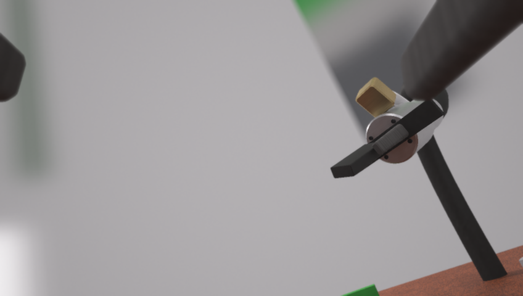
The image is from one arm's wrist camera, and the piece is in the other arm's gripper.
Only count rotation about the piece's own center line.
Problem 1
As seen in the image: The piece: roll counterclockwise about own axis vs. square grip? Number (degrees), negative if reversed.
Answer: -22
